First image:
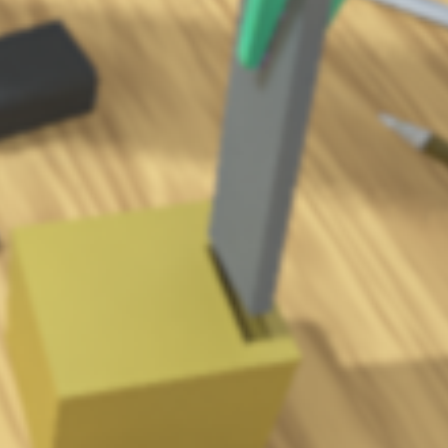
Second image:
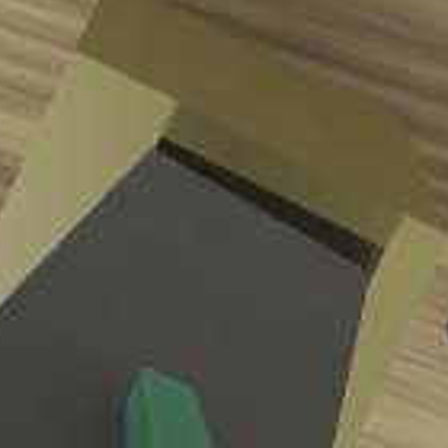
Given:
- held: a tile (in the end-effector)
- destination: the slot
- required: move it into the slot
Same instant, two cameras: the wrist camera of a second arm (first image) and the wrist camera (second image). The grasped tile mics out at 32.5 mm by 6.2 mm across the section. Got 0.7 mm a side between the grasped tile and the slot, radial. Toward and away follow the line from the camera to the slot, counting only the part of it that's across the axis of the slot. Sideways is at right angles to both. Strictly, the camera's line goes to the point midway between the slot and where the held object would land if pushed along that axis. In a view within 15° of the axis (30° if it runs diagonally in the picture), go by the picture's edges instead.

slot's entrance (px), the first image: (237, 290)
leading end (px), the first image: (238, 272)
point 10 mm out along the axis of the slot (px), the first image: (244, 268)
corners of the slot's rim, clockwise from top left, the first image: (204, 244), (230, 240), (272, 339), (244, 343)
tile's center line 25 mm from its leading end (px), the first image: (250, 200)
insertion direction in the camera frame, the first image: [-0.01, 0.63, 0.78]
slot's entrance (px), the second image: (260, 216)
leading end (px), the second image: (249, 228)
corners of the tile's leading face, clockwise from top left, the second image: (151, 147), (371, 272), (351, 314), (133, 187)
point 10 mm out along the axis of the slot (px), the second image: (261, 244)
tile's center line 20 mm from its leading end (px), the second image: (223, 276)
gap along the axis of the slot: 6 mm
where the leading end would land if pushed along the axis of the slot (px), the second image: (248, 212)
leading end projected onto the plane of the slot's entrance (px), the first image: (234, 286)
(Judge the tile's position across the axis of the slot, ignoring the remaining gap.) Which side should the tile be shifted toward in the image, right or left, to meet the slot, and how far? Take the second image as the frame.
Right, 2 mm
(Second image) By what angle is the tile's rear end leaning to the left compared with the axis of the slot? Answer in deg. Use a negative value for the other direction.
+9
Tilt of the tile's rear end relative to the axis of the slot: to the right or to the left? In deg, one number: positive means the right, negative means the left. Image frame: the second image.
-9
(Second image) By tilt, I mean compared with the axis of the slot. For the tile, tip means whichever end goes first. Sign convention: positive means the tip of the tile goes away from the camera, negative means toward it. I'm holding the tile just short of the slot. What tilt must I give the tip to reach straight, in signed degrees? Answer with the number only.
-4
